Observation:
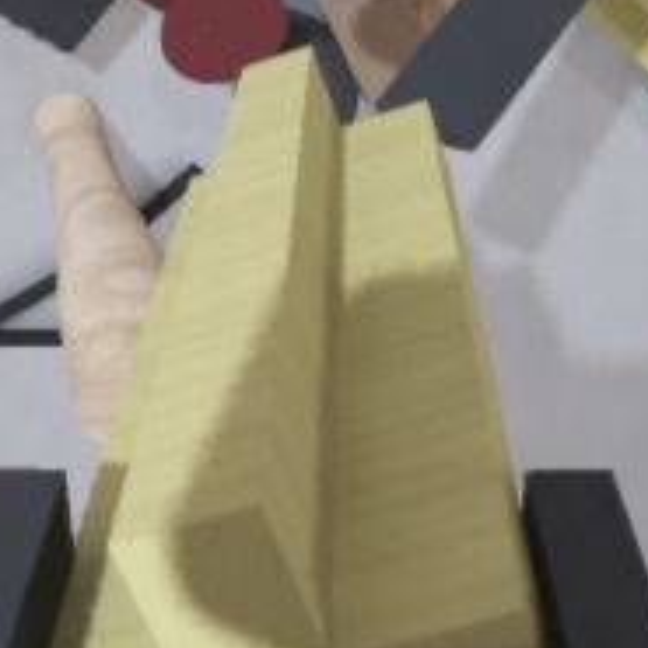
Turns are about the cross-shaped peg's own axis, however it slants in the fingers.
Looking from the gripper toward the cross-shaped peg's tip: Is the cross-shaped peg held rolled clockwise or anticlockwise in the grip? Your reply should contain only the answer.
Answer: Anticlockwise
